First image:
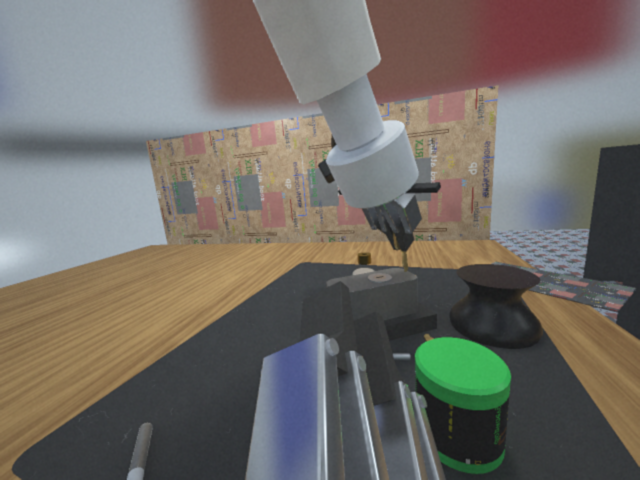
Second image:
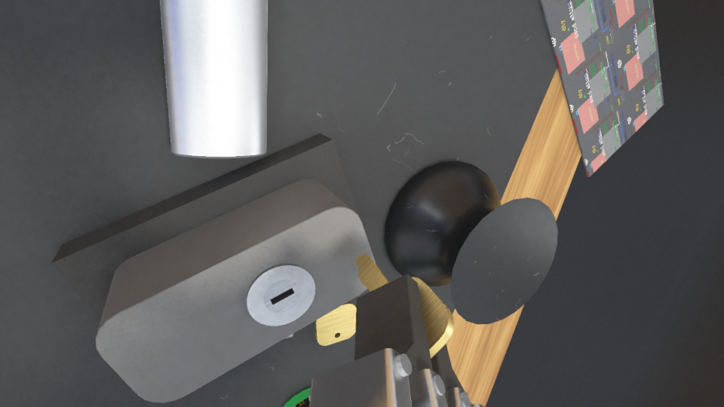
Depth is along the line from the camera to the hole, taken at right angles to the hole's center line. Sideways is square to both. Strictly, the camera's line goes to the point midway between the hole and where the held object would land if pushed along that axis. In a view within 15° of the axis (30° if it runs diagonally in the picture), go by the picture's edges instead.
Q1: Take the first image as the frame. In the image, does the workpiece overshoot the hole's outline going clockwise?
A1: No.

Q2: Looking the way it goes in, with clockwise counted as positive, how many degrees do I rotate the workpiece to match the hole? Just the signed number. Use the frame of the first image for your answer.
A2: +25

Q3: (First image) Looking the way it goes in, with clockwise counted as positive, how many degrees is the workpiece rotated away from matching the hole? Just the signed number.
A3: -25

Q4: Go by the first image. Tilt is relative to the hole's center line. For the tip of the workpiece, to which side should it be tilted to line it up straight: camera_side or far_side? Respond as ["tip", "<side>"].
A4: ["tip", "camera_side"]

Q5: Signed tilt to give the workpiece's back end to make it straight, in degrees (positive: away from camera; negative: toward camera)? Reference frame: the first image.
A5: +2°

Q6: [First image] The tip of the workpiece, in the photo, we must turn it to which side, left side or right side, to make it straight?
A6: left

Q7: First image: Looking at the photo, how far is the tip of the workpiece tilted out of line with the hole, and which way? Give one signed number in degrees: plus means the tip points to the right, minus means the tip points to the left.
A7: 5°

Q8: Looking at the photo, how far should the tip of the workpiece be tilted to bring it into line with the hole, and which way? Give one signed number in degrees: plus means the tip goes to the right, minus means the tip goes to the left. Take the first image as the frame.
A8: -5°

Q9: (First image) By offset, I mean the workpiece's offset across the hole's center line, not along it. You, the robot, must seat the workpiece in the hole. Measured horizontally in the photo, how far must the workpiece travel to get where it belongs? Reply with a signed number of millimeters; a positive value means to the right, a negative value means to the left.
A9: -29.6 mm

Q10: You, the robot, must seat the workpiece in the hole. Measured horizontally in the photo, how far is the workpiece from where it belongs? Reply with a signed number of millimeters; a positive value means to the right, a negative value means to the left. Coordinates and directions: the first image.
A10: +29.6 mm

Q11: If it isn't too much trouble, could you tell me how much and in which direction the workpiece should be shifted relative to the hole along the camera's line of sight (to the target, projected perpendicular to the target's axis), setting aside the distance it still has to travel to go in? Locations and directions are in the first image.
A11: 16.2 mm toward the camera

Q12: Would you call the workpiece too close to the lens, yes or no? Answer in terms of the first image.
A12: No
